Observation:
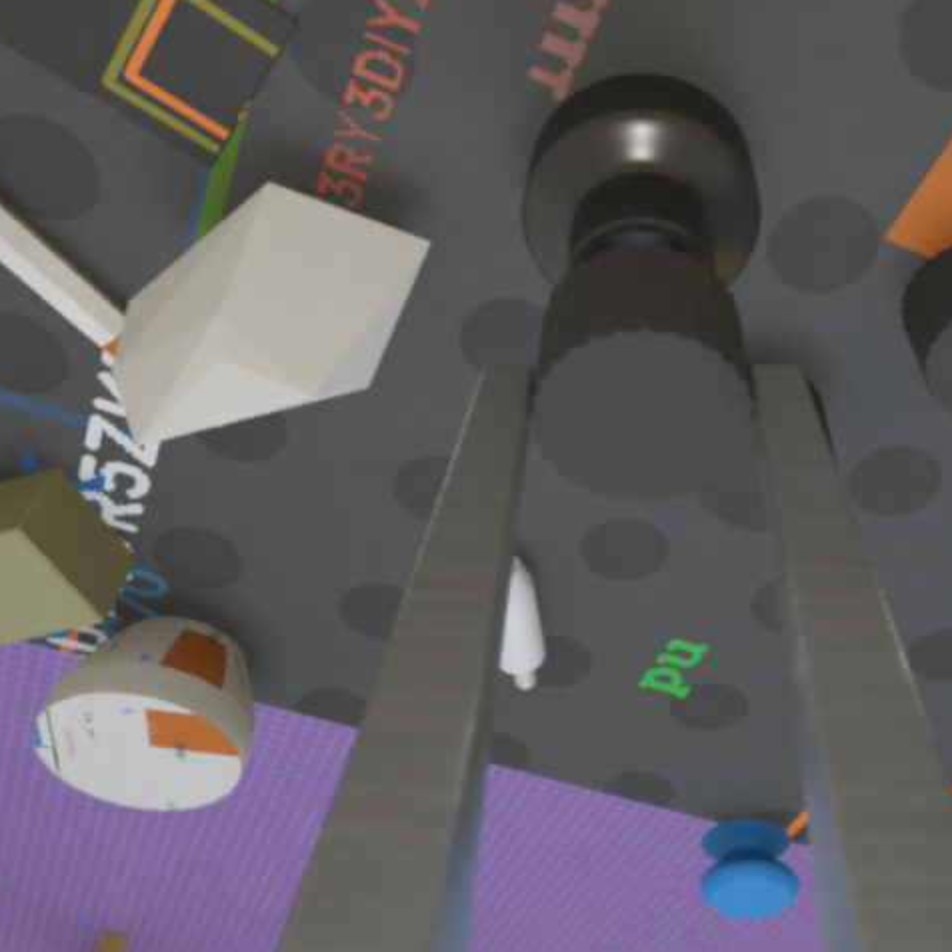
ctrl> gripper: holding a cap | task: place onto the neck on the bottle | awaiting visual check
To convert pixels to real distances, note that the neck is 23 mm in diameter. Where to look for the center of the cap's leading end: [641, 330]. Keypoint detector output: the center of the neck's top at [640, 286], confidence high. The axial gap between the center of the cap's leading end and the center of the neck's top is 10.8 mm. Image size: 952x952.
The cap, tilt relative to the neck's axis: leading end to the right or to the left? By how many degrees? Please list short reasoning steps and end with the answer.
Leading end at [641, 330]
20 mm back along its center line: [642, 421]
If it were straight, that would be at [641, 421]
The difference has a component of 0.9 px to the right
At about 8.01 px/mm, that's 0.9 / 8.01 = 0.1 mm
Its tail end leans asin(0.1 / 20) = 0° that way
=> 0 degrees

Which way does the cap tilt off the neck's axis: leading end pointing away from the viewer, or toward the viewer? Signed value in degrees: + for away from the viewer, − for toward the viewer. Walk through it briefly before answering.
If it were straight, the cap would be seen about 35° from end-on
It's seen about 35° from end-on
Its tail end leans 35 - 35 = 0°
=> 0

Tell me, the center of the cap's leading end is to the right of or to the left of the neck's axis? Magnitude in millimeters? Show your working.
Leading end at [641, 330], neck at [640, 286]
Gap along the axis ≈ 10.8 mm
Pushed straight on, it lands at [641, 289]
Its miss has a component of 1.0 px to the right
Scale that way ≈ 6.65 px/mm
Offset = 1.0 / 6.65 = 0.2 mm
=> 0.2 mm right

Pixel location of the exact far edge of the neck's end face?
[640, 346]

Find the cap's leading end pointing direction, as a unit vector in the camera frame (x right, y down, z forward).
[0.00, -0.56, 0.83]
